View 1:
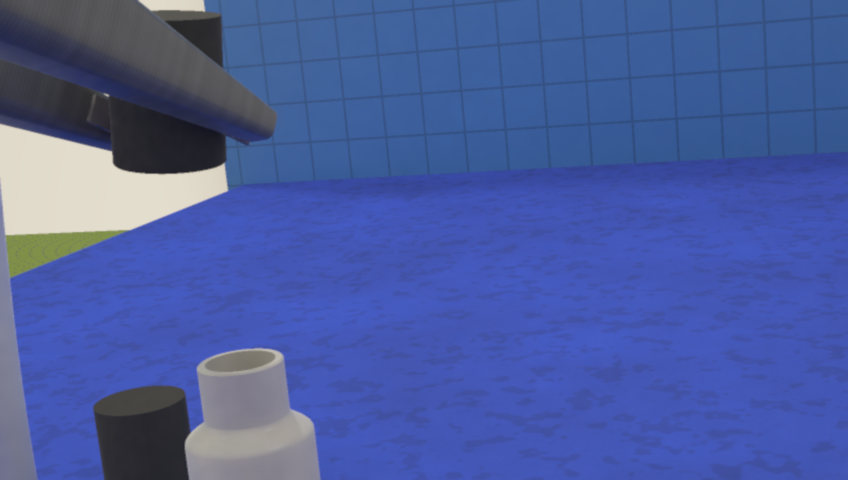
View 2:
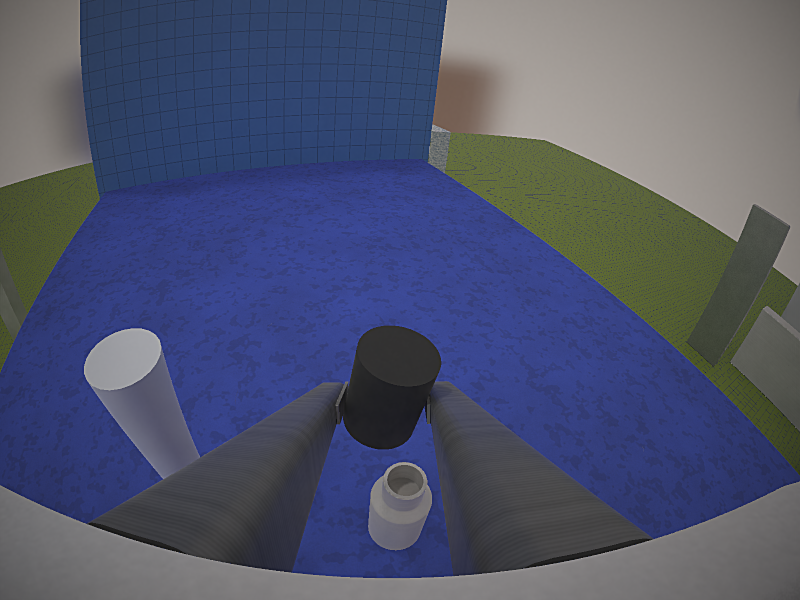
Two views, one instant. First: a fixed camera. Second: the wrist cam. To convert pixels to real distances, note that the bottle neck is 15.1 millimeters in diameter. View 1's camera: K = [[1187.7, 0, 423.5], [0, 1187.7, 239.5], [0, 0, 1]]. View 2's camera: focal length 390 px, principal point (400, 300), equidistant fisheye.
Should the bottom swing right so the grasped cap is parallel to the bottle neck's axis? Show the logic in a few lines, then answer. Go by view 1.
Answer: Bottom at (170, 162)
20 mm back along its center line: (164, 46)
If it were straight, that would be at (154, 46)
The difference has a component of 10.0 px right
At about 6.01 px/mm, that's 10.0 / 6.01 = 1.7 mm
Its rear end leans asin(1.7 / 20) = 5° that way, so its bottom points left
So: yes

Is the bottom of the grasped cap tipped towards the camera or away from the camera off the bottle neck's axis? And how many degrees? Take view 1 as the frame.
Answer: away, 6°

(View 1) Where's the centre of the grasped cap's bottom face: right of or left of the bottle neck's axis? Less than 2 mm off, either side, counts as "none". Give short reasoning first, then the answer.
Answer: Bottom at (170, 162), bottle neck at (240, 360)
Gap along the axis ≈ 35.0 mm
Pushed straight on, it lands at (196, 355)
Its miss has a component of 42.4 px left
Scale that way ≈ 5.76 px/mm
Offset = 42.4 / 5.76 = 7.4 mm
So: left

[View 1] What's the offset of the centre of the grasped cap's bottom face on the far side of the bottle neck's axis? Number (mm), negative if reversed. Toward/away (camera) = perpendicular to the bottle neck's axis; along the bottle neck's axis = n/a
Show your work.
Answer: View 1: bottom at (170, 162), bottle neck at (240, 360)
View 2: bottom at (378, 419), bottle neck at (405, 480)
Let g be the gap along the axis, d the offset away from view 1's camera, and s the offset to the right in view 1
s ≈ -7.4 mm
In view 1 it looks 35.7 mm out along the axis: 0.96 g + 0.27 d = 35.7
In view 2 it looks -10.4 mm across the axis (right is positive): -0.88 d + 0.47 s = -10.4
Solving: g = 35.0 mm, d = 7.9 mm
So: +7.9
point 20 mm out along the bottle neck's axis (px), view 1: (225, 248)
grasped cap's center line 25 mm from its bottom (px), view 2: (399, 354)
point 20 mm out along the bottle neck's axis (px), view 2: (412, 449)
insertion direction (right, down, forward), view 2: [-0.09, 0.81, 0.58]
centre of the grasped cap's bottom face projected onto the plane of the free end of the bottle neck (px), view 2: (373, 480)

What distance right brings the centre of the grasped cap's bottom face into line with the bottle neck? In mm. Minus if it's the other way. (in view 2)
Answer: +10.6

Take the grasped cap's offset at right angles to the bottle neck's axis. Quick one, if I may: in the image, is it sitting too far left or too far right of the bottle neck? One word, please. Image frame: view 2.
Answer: left
